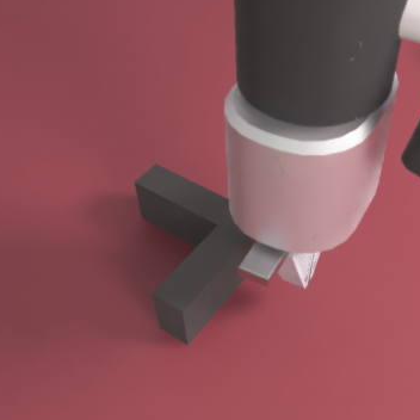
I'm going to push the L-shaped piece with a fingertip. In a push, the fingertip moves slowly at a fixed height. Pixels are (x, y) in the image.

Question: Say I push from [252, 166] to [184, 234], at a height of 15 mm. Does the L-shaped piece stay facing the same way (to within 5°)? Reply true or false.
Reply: false
